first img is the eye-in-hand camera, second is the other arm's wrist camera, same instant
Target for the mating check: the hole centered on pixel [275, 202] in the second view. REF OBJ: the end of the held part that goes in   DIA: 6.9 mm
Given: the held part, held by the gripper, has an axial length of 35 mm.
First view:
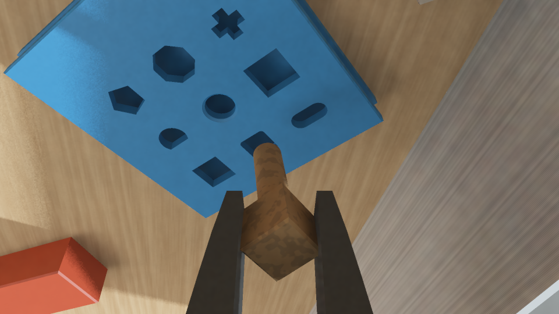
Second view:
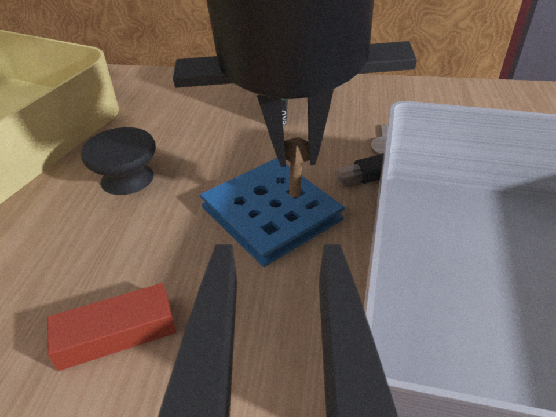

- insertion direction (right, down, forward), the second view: [0.02, 0.75, 0.66]
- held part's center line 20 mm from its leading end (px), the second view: (296, 164)
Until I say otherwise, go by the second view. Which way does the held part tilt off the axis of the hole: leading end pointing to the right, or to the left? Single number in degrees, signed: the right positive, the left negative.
-3
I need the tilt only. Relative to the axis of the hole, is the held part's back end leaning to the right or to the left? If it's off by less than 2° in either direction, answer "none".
right
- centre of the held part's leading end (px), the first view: (267, 155)
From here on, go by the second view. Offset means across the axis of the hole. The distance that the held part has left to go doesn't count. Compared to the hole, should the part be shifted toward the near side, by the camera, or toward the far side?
Toward the far side, 5.9 mm.
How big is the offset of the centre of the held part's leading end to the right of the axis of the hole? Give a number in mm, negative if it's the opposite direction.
11.7
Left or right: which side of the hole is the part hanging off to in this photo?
right
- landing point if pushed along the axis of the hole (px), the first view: (266, 126)
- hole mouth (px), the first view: (220, 108)
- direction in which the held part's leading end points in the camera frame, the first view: [-0.10, -0.51, 0.85]
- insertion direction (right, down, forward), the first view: [-0.04, -0.68, 0.73]
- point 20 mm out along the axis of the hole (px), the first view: (215, 162)
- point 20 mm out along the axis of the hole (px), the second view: (274, 177)
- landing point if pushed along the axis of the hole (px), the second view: (294, 208)
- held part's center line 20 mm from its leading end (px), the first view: (275, 204)
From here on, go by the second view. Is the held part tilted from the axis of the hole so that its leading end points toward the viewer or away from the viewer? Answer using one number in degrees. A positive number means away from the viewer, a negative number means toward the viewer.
-12
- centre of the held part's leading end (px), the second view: (294, 194)
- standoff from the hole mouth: 11.2 mm
